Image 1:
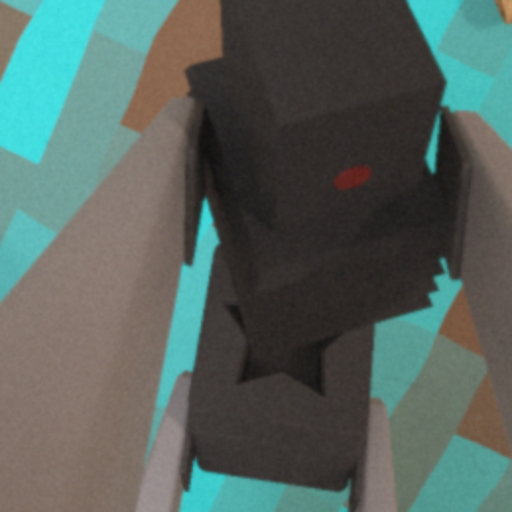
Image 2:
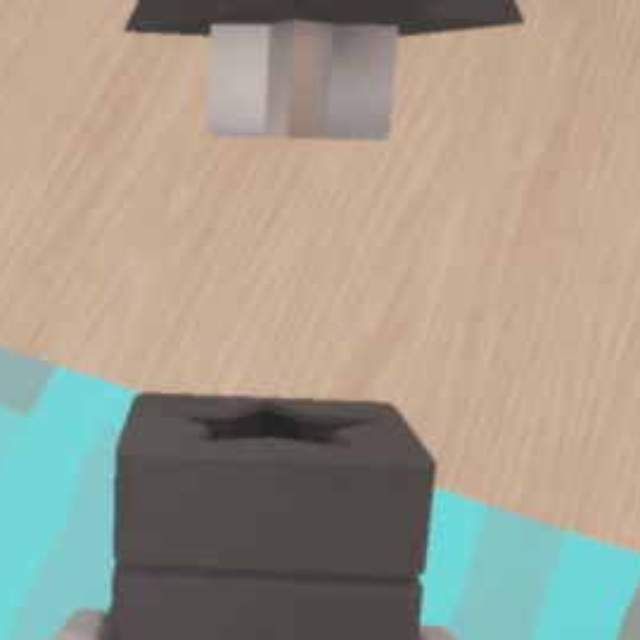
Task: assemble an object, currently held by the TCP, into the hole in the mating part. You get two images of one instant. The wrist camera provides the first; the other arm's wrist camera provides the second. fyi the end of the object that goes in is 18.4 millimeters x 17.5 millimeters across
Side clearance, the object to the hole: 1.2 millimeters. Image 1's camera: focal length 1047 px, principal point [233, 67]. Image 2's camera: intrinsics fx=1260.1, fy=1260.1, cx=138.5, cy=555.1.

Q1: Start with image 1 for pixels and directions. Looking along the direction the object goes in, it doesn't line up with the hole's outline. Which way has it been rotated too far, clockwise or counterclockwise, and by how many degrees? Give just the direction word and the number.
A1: counterclockwise 25
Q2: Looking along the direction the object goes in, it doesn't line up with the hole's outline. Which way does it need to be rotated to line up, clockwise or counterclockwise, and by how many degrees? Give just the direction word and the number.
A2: clockwise 25
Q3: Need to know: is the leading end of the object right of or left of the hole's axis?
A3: Right
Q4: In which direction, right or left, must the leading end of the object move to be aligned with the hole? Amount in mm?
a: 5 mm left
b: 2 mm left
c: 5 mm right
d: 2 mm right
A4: b
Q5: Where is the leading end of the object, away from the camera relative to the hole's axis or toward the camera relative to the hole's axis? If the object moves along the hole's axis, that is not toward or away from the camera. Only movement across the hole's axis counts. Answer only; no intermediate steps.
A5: Away
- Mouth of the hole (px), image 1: [287, 332]
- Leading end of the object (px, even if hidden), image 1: [304, 255]
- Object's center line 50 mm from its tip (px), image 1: [321, 82]
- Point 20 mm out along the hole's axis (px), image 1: [291, 287]
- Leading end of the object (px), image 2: [300, 138]
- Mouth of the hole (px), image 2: [269, 423]
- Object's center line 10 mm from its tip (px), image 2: [307, 33]
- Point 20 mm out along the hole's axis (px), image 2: [281, 233]
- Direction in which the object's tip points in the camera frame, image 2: [-0.02, 0.95, 0.32]
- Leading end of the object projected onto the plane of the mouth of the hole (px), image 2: [282, 421]
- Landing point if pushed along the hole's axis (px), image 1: [296, 325]
